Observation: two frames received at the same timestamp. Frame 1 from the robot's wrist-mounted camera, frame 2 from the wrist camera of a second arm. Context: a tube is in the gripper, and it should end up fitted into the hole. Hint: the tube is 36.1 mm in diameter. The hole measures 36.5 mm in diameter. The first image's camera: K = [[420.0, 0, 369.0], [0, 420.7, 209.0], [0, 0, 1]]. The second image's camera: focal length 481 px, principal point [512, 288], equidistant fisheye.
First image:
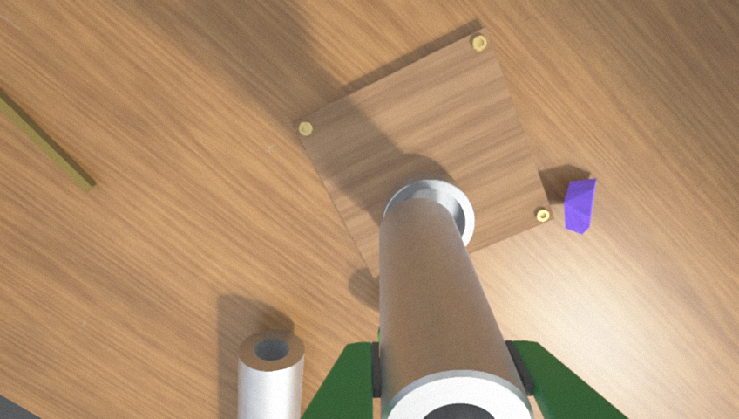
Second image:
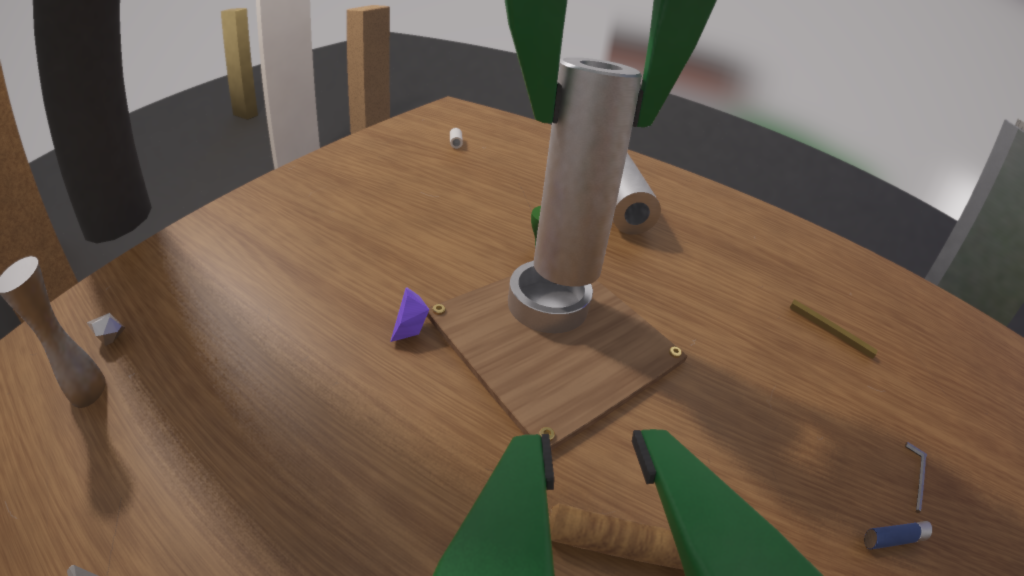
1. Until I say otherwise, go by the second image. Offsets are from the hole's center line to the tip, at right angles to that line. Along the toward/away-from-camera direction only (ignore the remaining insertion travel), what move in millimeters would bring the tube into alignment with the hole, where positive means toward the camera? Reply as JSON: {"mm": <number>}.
{"mm": 2.5}

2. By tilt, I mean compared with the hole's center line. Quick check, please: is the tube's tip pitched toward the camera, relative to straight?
Yes

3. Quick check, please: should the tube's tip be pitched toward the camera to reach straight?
No

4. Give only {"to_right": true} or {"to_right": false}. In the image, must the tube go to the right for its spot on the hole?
{"to_right": false}

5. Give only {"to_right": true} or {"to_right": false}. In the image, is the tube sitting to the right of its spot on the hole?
{"to_right": true}

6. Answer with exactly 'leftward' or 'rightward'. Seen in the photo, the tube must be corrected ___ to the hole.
leftward
